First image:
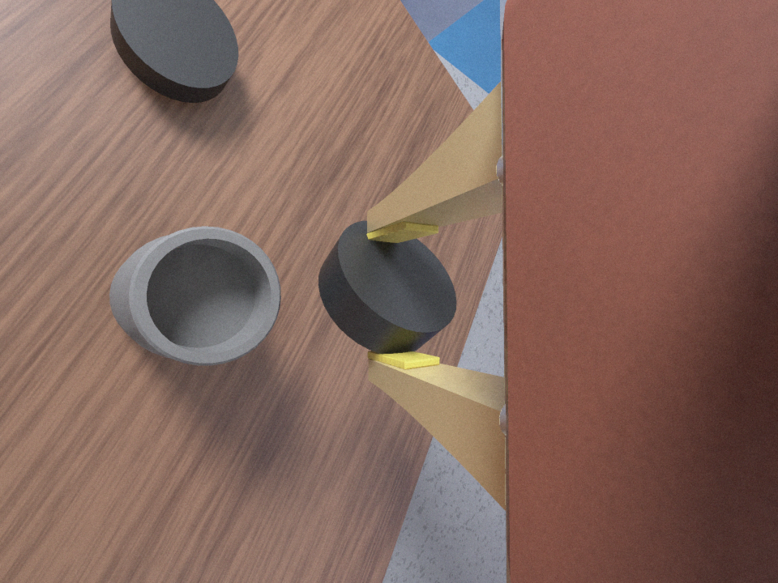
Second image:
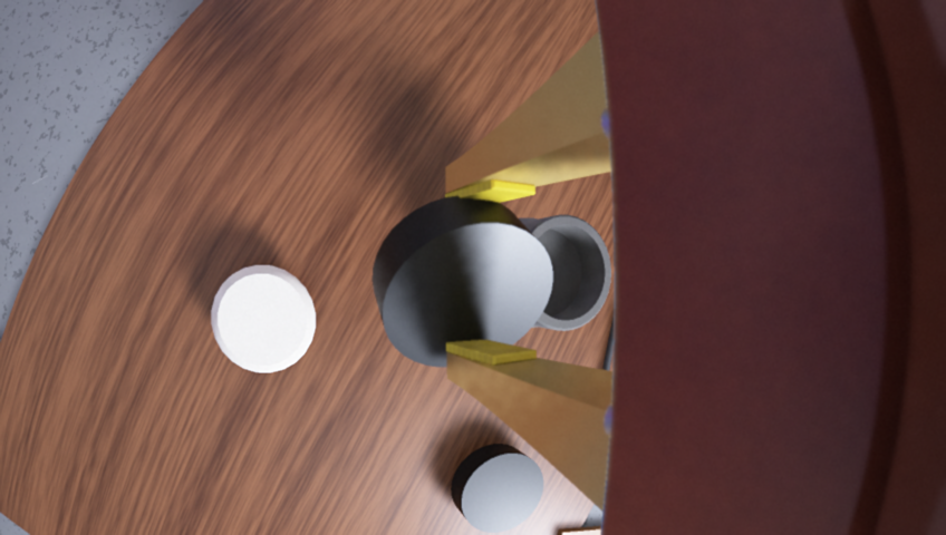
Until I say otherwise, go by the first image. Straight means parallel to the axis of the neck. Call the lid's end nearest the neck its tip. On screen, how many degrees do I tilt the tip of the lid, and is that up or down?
34°, up
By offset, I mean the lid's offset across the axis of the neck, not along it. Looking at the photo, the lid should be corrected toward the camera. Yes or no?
Yes
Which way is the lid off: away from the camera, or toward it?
away
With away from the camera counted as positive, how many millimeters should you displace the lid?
-44.8 mm
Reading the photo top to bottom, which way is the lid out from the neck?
Toward the bottom
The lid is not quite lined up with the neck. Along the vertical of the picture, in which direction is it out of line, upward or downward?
Downward
